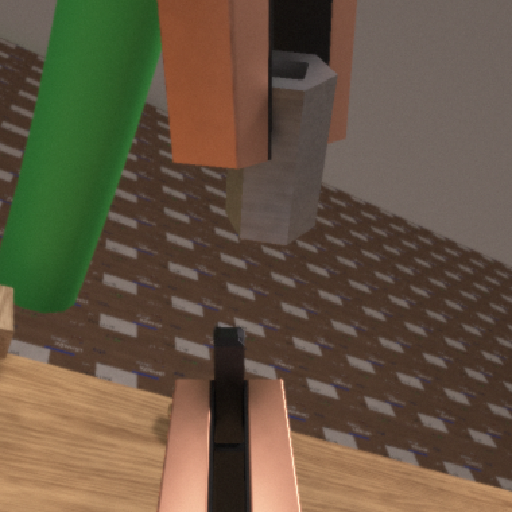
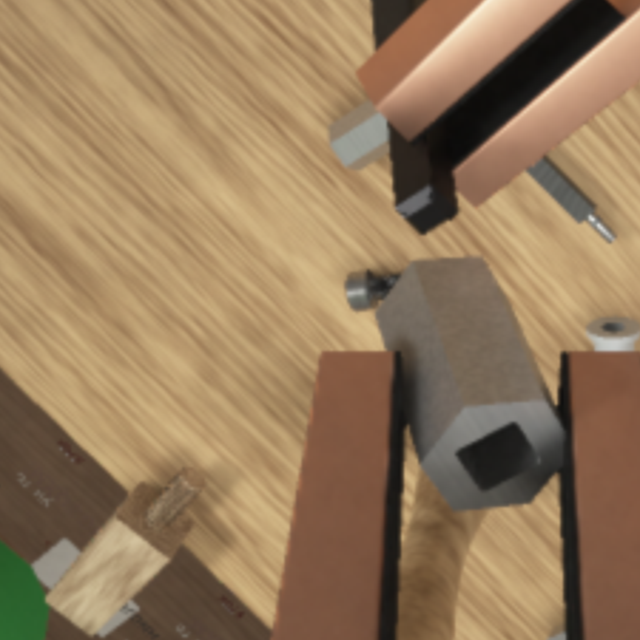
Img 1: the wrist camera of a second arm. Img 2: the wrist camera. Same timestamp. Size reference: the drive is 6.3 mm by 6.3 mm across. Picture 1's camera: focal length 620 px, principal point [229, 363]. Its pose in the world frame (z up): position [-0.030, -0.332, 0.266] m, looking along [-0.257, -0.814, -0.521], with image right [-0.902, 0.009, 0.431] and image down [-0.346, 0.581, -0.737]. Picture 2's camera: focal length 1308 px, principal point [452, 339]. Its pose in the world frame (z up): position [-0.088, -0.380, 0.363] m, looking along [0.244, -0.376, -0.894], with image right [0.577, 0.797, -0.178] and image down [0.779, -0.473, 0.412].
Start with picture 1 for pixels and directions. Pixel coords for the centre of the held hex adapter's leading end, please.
[269, 221]
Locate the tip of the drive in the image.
[229, 332]
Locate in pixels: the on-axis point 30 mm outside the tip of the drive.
[229, 188]
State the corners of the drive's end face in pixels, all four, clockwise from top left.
[216, 325], [241, 325], [241, 339], [216, 339]
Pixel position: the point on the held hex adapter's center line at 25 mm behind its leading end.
[283, 72]
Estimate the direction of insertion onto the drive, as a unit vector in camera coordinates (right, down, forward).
[0.00, 0.81, 0.58]
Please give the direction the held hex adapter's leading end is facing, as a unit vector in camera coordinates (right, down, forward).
[-0.03, 0.69, 0.72]
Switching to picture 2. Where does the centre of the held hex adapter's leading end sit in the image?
[442, 307]
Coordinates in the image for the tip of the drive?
[427, 217]
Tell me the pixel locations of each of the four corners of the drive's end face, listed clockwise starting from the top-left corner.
[400, 215], [431, 195], [455, 218], [424, 238]
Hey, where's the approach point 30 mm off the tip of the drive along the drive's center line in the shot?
[447, 384]
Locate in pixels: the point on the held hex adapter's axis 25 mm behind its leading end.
[497, 453]
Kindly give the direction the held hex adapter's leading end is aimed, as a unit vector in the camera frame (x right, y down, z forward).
[-0.22, -0.59, 0.78]
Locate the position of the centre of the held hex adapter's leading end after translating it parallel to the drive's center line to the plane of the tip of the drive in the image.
[425, 164]
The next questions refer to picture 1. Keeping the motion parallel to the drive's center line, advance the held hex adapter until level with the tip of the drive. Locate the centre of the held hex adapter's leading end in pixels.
[264, 346]
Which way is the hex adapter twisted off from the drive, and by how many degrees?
Clockwise, 12°
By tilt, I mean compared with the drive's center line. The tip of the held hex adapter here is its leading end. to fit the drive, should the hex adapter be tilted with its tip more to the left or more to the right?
right
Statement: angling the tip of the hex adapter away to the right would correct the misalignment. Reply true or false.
true
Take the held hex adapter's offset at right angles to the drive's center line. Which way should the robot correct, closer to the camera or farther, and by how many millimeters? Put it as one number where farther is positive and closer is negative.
+5 mm
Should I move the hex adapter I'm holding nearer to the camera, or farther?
I should move it farther.
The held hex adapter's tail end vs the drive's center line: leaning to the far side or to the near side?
Near side
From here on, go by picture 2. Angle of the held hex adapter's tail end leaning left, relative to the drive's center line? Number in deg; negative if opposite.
-8
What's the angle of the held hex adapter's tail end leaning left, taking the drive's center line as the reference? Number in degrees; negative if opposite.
-8
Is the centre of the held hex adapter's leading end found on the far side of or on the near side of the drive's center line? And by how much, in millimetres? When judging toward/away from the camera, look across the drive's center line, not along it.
Near side, 9 mm
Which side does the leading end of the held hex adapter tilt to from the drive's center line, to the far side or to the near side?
Far side
